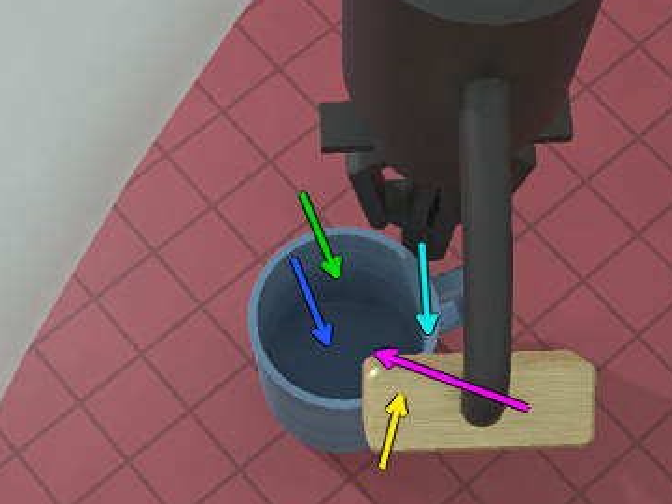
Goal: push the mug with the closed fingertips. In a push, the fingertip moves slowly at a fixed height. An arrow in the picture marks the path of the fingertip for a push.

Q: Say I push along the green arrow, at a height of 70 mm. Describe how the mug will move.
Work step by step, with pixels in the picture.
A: The push goes from (302, 195) to (336, 275).
In the picture, it goes mostly down.
The center of mass is at (355, 346). Projected to the push's height, it's at (356, 322).
The push's line passes through the center of mass.
Pushing down, through the center of mass, slides it with almost no turn.
Answer: It slides along with almost no turn.
